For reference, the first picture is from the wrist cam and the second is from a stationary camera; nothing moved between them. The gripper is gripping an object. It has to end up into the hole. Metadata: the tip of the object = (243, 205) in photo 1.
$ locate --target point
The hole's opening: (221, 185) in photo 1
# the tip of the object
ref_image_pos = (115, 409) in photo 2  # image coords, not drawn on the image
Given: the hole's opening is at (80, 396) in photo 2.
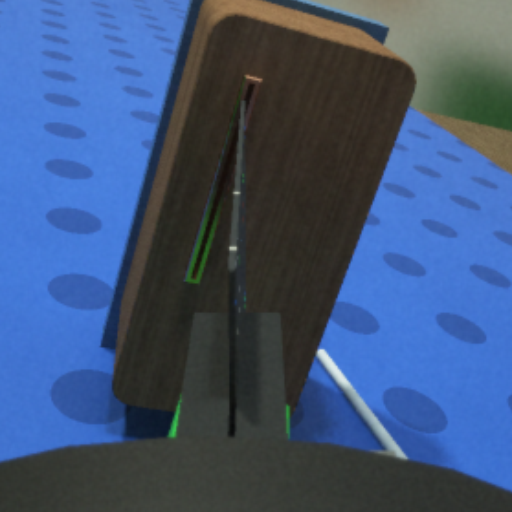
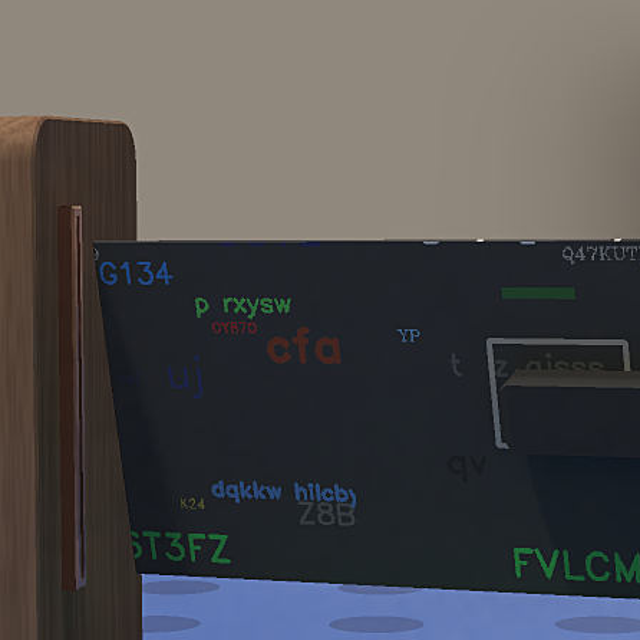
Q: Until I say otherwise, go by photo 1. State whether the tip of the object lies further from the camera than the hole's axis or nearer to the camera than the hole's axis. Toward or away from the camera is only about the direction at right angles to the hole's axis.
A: further
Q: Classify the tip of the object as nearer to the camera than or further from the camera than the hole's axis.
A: further
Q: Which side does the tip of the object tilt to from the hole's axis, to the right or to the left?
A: right
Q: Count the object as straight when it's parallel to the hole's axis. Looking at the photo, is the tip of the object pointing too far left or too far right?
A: It's pointing too far right.
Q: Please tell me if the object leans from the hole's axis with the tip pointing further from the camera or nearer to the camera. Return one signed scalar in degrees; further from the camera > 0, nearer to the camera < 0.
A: 3
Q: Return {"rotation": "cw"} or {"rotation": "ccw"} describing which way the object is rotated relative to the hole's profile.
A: {"rotation": "ccw"}
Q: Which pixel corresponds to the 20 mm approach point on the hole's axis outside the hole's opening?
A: (227, 219)
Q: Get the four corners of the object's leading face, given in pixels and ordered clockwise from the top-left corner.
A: (241, 106), (245, 106), (246, 296), (242, 296)
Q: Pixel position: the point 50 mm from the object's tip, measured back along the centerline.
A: (239, 310)
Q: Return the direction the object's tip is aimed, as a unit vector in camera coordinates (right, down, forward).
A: [-0.03, -0.32, 0.95]
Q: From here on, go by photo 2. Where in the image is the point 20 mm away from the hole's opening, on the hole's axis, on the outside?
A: (208, 397)
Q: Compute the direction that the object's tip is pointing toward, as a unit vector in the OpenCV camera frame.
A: [-0.93, 0.03, 0.37]
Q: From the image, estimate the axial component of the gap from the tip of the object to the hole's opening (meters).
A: 0.0036 m
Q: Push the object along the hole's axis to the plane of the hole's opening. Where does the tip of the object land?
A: (92, 409)
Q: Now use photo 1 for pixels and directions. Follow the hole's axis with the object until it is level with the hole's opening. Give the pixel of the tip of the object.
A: (242, 200)
